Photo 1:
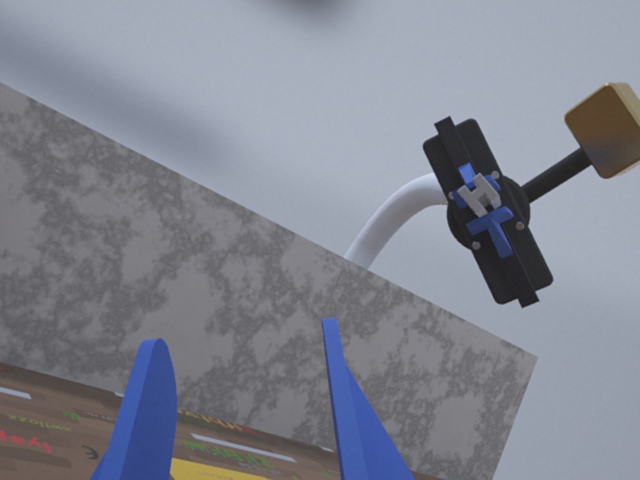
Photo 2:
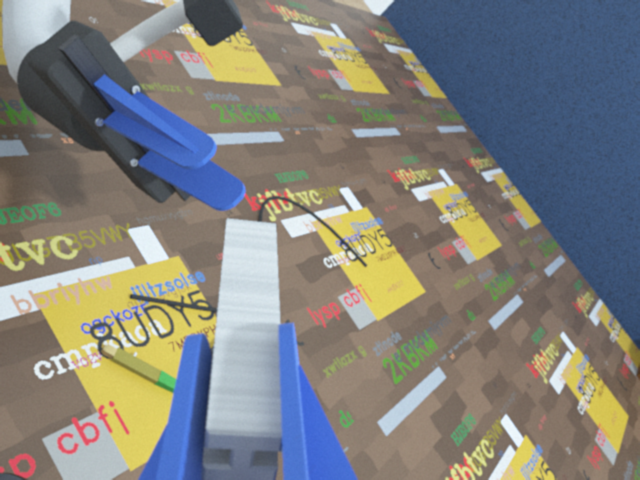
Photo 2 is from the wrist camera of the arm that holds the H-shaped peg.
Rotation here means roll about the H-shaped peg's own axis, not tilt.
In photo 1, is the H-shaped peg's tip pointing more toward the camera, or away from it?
Toward

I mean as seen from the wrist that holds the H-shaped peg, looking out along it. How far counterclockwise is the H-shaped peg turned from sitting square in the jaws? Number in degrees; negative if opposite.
-14
